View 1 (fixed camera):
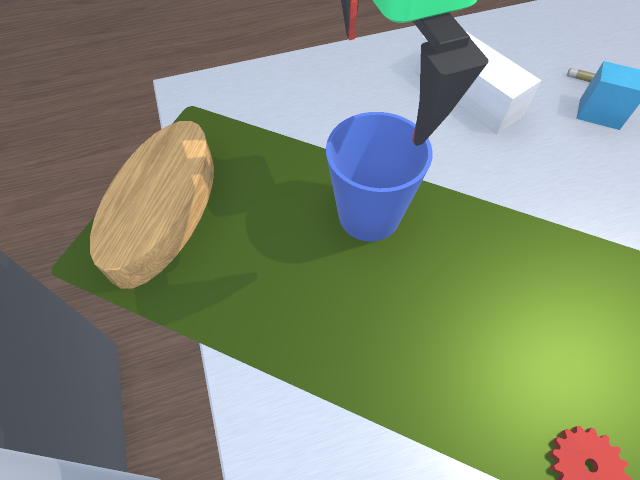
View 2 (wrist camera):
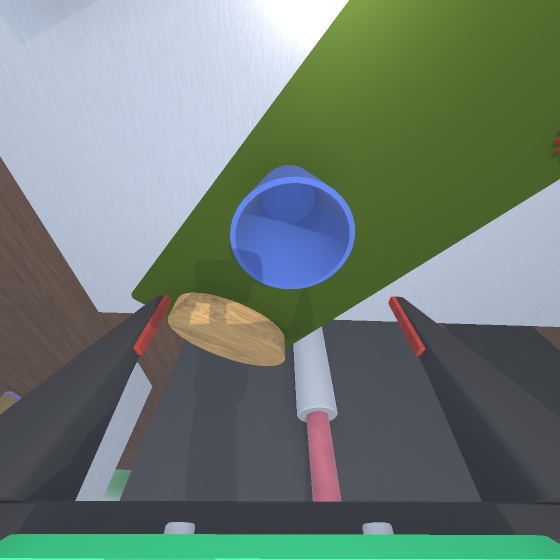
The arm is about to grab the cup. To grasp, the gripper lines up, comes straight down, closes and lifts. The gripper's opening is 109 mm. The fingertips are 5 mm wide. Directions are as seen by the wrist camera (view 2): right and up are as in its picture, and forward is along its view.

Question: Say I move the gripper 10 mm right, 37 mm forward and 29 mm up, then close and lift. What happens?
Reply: The fingers miss it, and close on air.

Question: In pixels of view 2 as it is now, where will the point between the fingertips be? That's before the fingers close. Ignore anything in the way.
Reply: [294, 249]

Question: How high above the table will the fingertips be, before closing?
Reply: 103 mm
